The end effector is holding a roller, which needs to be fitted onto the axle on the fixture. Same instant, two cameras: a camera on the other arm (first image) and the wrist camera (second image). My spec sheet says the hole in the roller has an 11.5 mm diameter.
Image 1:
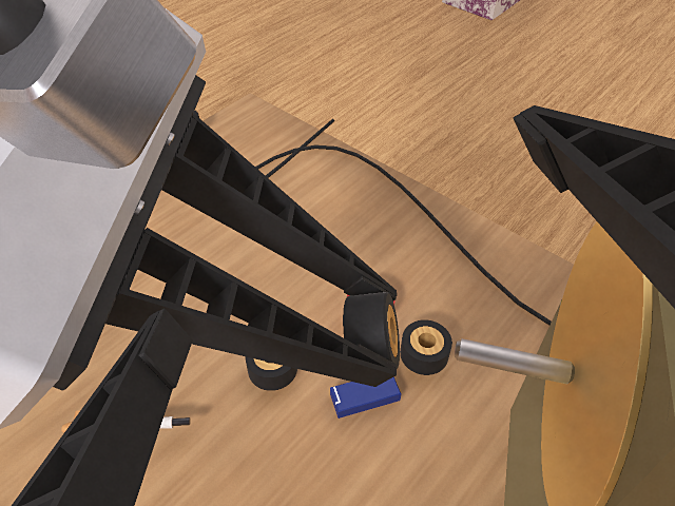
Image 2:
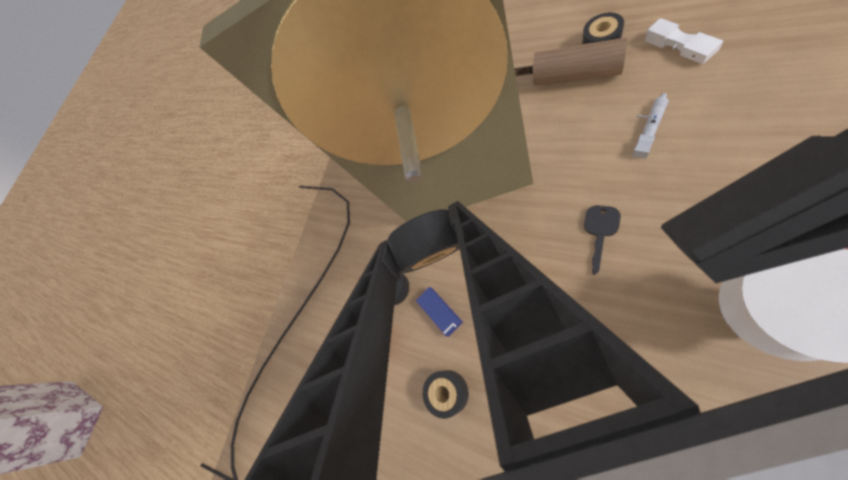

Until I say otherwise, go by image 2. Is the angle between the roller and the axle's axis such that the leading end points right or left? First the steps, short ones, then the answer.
Leading end at (418, 225)
10 mm back along its center line: (427, 245)
If it were straight, that would be at (422, 245)
The difference has a component of 5.7 px right
At about 2.25 px/mm, that's 5.7 / 2.25 = 2.5 mm
Its tail end leans asin(2.5 / 10) = 14° that way, so its leading end points left
Final answer: Left
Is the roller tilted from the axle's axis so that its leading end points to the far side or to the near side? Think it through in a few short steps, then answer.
If it were straight, the roller would be seen about 64° from end-on
It's seen about 76° from end-on
Its tail end leans 76 - 64 = 12° to the far side, so its leading end points to the near side
Final answer: Near side
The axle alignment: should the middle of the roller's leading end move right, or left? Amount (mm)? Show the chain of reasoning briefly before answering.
Leading end at (418, 225), axle at (414, 178)
Gap along the axis ≈ 25.2 mm
Pushed straight on, it lands at (410, 179)
Its miss has a component of 3.6 px left
Scale that way ≈ 2.06 px/mm
Offset = 3.6 / 2.06 = 1.7 mm
Final answer: 1.7 mm right
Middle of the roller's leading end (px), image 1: (392, 330)
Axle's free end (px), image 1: (455, 348)
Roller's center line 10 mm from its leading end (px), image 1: (368, 333)
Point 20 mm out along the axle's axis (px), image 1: (405, 337)
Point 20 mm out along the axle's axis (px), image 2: (420, 214)
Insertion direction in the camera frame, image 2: [-0.16, -0.90, 0.39]
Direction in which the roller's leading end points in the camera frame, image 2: [-0.42, -0.89, 0.20]
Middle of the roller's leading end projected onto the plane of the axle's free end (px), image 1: (456, 344)
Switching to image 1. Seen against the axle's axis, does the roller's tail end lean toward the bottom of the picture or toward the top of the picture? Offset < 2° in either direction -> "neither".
Down
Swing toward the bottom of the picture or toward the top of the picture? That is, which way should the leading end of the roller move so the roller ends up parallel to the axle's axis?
Down
